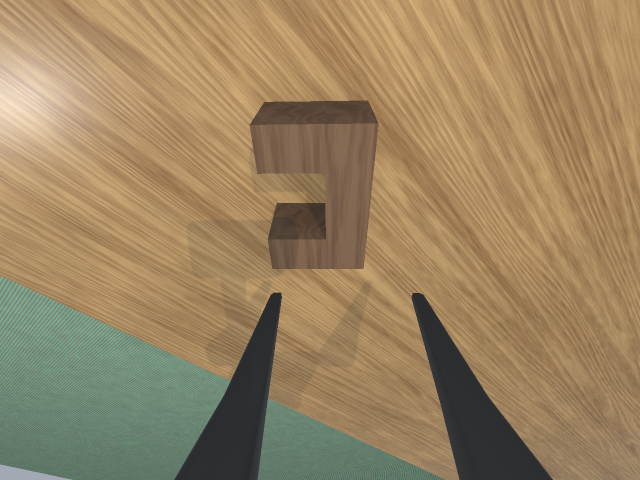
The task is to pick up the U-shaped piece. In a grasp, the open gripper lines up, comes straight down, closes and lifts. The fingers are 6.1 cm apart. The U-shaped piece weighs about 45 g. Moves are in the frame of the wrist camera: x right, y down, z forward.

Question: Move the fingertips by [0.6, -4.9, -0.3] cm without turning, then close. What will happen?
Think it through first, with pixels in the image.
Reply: Open fingertips: [293, 189] and [426, 189]
Their height above the table: 1.8 cm
Way in: clear.
The fingers overlap it by 1.4 cm from their tips.
Width at the pads: 1.7 cm
Once gripped, the pads press on it head-on.
Weight: about 45 g
Center of mass: [324, 190], 1.0 cm horizontally from the middle of where it's gripped
The pads can hold that.
Answer: It's held firmly, and lifts cleanly.
